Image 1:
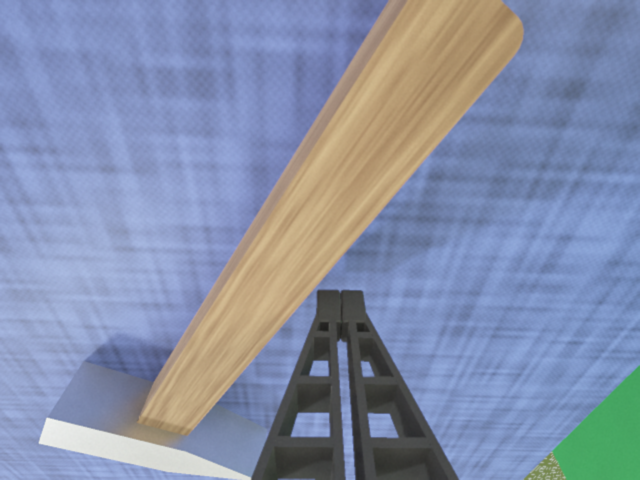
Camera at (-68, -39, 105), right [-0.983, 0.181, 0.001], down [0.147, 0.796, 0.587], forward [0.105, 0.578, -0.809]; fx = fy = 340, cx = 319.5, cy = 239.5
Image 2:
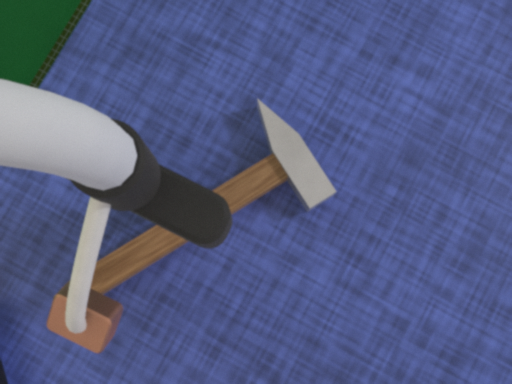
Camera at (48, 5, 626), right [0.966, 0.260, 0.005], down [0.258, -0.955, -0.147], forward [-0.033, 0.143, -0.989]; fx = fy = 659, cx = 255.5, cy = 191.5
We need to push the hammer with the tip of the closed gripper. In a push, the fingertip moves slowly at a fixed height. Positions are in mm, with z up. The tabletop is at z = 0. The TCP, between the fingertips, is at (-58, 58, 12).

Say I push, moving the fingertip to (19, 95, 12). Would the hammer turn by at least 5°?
Yes

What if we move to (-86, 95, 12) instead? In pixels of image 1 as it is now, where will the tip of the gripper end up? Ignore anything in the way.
(414, 349)
